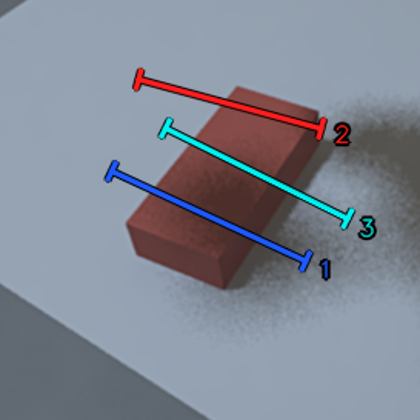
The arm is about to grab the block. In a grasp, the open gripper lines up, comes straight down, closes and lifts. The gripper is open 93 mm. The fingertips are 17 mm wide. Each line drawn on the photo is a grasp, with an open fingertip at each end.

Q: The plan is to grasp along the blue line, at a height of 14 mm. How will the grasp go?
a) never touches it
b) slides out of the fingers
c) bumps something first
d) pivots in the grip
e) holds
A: e
